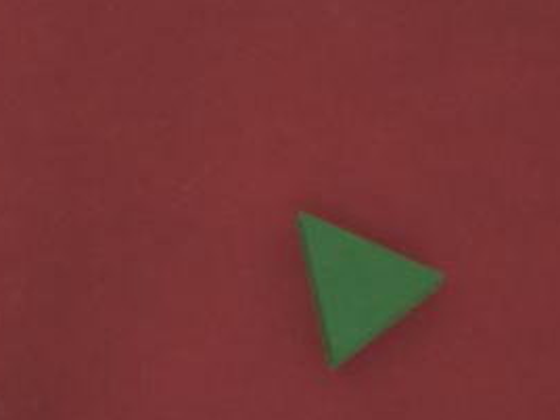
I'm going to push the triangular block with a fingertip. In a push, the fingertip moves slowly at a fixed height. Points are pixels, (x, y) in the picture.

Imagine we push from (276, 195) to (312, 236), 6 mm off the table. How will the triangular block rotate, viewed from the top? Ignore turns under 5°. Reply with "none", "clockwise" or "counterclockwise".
none
